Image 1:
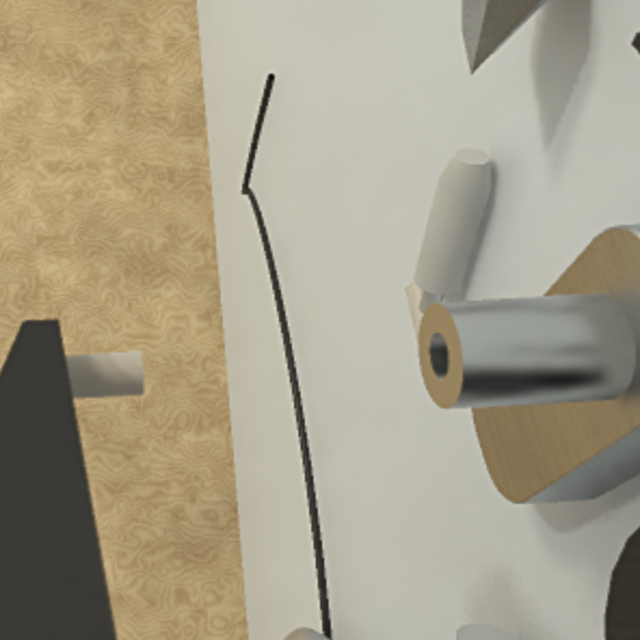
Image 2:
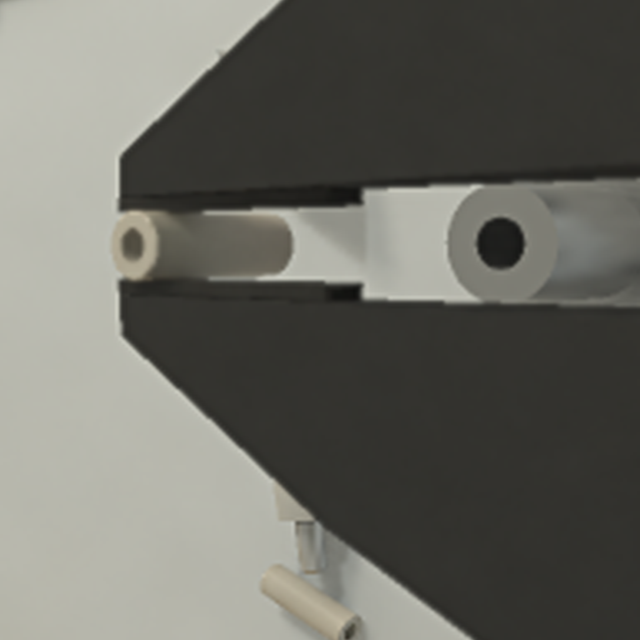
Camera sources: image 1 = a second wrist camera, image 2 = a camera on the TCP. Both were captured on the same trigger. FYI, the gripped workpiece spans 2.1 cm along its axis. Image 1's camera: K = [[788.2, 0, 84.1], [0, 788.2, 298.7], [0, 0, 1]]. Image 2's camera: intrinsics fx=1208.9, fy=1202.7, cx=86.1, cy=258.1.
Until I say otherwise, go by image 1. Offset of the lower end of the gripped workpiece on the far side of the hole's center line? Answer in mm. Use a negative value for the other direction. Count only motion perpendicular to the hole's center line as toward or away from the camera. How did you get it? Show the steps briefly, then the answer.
Image 1: tip at [142, 373], hole at [439, 355]
Image 2: tip at [269, 244], hole at [500, 243]
Let g be the gap along the axis, d the offset away from image 1's camera, and s the offset downward in image 1
s ≈ 0.0 mm
In image 1 it looks 45.4 mm out along the axis: 0.93 g + 0.37 d = 45.4
In image 2 it looks 0.0 mm across the axis (down is positive): 0.81 d + 0.58 s = 0.0
Solving: g = 48.8 mm, d = 0.0 mm
So: 0.0
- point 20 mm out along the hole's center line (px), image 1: [317, 362]
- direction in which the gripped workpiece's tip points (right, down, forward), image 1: [1.00, -0.06, -0.03]
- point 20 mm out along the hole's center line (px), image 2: [417, 244]
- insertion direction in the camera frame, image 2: [0.77, -0.01, 0.64]
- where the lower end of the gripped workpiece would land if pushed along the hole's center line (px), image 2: [500, 243]
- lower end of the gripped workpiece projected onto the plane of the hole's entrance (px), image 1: [439, 355]
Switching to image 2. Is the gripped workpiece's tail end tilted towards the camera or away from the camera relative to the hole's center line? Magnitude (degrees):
0 deg
